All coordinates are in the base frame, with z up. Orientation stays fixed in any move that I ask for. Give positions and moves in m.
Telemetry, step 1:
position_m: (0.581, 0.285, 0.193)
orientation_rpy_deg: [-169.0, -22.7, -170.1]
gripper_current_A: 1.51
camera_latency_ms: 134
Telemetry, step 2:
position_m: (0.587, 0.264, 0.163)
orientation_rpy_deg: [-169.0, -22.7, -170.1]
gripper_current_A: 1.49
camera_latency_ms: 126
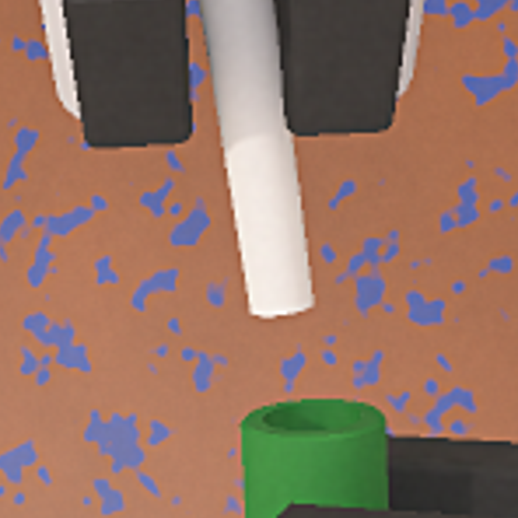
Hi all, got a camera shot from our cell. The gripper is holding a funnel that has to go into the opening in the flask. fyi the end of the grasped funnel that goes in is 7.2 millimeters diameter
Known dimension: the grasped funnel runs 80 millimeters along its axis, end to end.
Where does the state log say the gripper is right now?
(0.587, 0.264, 0.163)

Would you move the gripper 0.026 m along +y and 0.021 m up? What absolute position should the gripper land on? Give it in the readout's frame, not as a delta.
(0.587, 0.290, 0.184)
